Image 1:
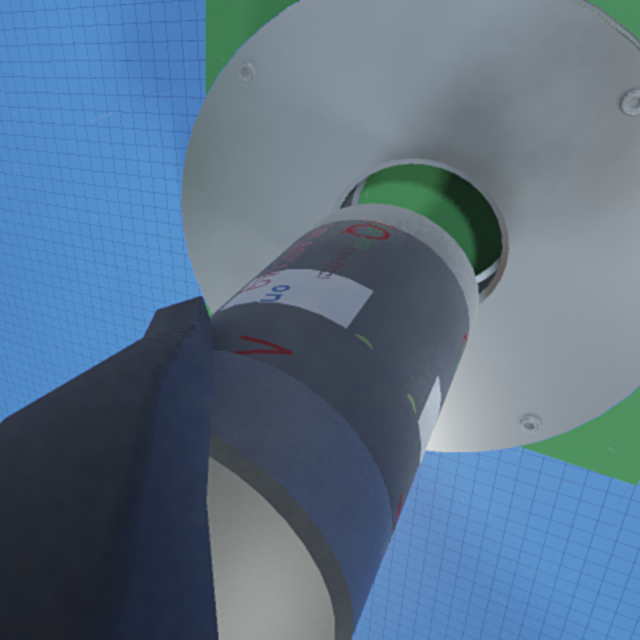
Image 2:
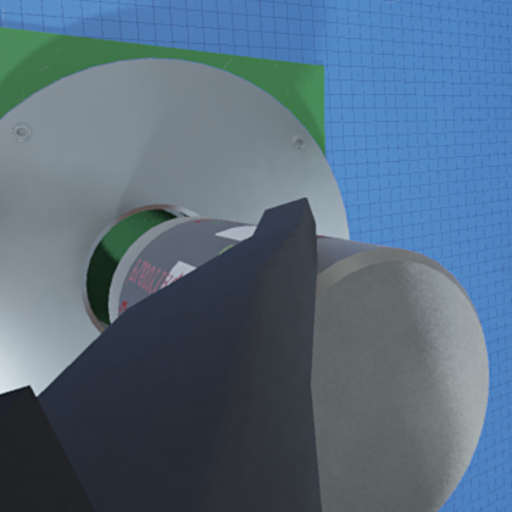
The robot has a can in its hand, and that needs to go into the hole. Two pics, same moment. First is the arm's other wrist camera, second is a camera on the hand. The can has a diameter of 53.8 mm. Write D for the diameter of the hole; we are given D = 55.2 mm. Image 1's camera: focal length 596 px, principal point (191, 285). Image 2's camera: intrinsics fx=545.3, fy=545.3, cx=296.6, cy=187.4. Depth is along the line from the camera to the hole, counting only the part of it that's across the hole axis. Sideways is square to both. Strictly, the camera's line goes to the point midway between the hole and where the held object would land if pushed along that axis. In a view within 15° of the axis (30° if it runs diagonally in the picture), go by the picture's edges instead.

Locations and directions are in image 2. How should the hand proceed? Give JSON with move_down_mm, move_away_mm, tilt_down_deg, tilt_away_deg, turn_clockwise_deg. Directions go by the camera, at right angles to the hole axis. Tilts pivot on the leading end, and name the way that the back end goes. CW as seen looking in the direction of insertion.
{"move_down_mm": -0.1, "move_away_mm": 0.2, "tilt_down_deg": 0, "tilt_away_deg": 0, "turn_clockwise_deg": 0}
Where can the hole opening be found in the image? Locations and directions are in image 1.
(411, 244)
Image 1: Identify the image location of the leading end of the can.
(379, 289)
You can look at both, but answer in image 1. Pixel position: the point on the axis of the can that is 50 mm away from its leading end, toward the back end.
(315, 378)
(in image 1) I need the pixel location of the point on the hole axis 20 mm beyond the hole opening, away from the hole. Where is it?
(394, 267)
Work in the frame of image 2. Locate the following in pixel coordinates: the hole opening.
(159, 277)
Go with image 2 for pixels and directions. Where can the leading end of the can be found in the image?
(189, 294)
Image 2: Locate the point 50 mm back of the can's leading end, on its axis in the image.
(251, 328)
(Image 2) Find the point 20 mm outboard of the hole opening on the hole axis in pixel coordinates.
(174, 286)
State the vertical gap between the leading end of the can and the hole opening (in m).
0.037 m
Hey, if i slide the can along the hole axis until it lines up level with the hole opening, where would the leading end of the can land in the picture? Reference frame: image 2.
(159, 277)
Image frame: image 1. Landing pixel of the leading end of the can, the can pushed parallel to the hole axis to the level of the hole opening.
(411, 245)
